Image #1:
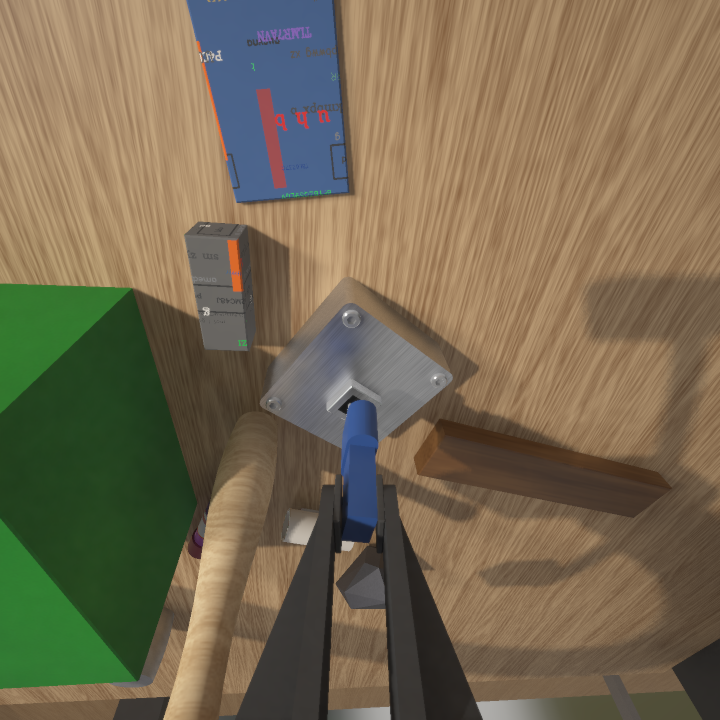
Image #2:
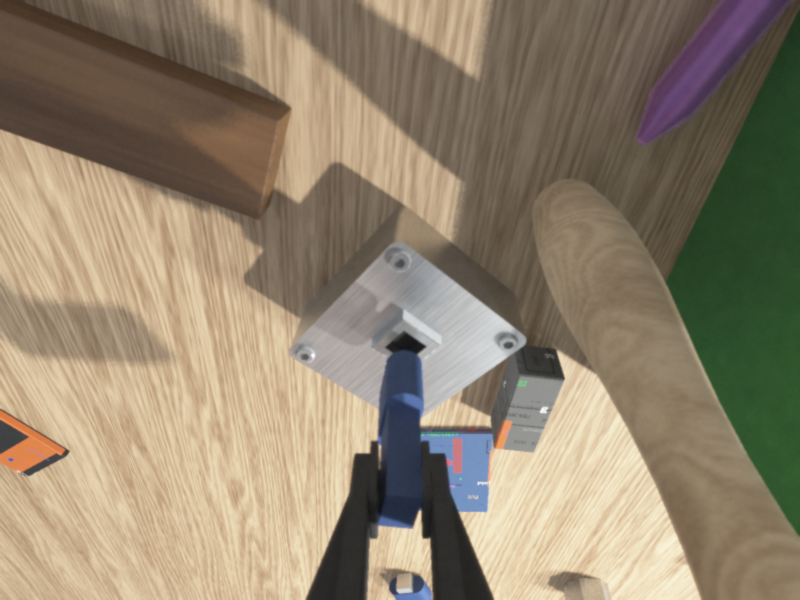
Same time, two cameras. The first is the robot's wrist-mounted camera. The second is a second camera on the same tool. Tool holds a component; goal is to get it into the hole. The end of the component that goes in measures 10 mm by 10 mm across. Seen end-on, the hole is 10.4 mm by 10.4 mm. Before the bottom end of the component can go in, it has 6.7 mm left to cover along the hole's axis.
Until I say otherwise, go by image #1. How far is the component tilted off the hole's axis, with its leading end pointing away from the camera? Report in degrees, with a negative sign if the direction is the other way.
0
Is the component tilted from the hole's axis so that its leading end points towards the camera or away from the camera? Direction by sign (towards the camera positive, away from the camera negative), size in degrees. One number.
0
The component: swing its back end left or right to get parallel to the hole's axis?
Right
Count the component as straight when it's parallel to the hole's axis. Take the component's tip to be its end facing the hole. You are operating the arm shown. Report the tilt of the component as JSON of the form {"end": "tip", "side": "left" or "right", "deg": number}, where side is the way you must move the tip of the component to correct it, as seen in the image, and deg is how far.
{"end": "tip", "side": "left", "deg": 4}
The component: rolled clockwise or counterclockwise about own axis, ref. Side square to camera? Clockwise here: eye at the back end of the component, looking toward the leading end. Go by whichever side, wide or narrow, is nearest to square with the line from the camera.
Clockwise
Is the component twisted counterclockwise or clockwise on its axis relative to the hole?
Counterclockwise
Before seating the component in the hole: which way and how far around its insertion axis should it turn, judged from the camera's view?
clockwise 30°
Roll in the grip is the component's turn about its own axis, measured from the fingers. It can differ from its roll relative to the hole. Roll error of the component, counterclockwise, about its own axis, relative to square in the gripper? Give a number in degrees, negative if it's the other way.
-10
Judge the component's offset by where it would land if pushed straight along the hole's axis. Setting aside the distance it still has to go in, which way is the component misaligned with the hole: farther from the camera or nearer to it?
Nearer
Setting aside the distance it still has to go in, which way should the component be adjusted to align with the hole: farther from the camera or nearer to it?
Farther
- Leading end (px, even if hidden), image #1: x=359, y=413
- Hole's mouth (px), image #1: x=354, y=407
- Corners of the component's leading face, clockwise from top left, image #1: x=349, y=403, x=372, y=406, x=368, y=423, x=345, y=420
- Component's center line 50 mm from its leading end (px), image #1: x=359, y=528
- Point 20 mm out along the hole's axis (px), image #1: x=357, y=442
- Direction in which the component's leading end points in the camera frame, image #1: [0.00, -0.58, 0.81]
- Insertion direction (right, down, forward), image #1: [-0.06, -0.58, 0.82]
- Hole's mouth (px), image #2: x=405, y=347
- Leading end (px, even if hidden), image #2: x=399, y=367
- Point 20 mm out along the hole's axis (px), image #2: x=402, y=391
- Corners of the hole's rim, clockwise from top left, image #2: x=384, y=347, x=404, y=330, x=427, y=346, x=407, y=362
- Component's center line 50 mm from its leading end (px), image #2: x=399, y=510
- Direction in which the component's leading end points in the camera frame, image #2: [0.00, -0.58, 0.81]
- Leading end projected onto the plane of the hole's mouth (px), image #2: x=401, y=353
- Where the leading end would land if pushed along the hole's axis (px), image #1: x=358, y=402
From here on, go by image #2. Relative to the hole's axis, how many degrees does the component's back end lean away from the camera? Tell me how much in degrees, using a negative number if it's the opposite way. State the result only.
-1
